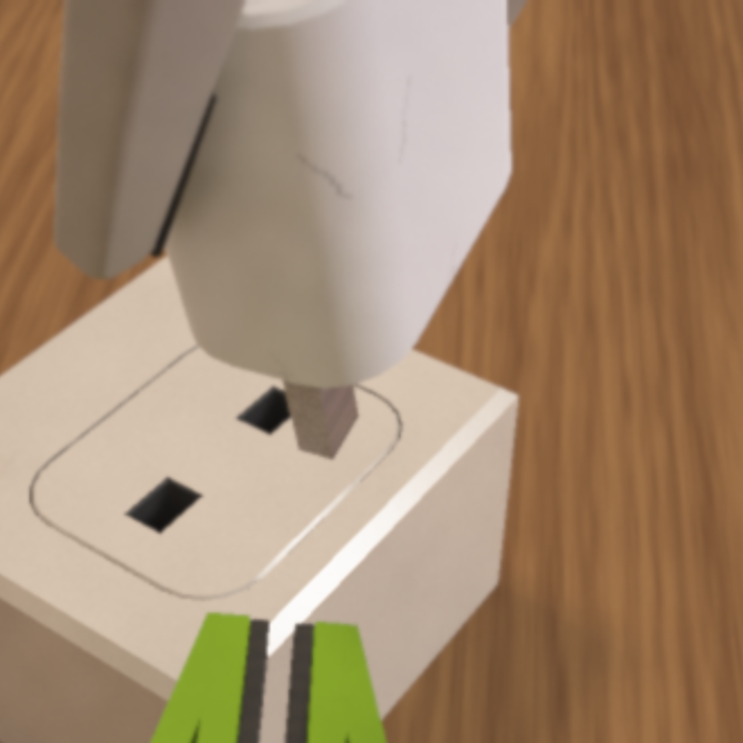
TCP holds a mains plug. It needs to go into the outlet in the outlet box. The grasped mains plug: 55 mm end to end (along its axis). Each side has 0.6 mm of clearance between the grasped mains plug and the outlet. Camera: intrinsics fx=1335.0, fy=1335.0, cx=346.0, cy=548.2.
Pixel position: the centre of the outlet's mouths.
[219, 455]

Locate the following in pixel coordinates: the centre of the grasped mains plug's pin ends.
[373, 362]

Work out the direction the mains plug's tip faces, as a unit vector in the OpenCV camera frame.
[0.12, 0.58, 0.81]

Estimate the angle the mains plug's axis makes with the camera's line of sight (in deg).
44°

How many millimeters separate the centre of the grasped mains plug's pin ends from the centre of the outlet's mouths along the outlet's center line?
26 mm

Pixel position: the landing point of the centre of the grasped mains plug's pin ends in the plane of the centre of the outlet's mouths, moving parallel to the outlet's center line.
[371, 527]

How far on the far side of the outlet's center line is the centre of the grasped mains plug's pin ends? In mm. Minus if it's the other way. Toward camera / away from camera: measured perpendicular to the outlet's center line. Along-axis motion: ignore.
-14

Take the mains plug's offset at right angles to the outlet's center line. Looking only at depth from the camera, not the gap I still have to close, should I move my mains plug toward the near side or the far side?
Toward the far side.

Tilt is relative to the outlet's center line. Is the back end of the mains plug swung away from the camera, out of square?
No

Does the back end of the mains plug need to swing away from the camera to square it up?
Yes

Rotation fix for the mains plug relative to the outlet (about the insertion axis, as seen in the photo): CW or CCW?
CW

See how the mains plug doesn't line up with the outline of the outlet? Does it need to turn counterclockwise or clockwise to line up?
clockwise

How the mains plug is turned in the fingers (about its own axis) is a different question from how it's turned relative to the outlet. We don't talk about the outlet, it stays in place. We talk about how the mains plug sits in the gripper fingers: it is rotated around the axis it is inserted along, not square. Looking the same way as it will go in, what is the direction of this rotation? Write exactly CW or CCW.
CCW

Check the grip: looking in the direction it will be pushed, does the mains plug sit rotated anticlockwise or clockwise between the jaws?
It sits rotated anticlockwise between the jaws.

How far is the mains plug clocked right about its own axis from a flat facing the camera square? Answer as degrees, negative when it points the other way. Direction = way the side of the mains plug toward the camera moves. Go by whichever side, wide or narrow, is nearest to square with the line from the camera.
-31
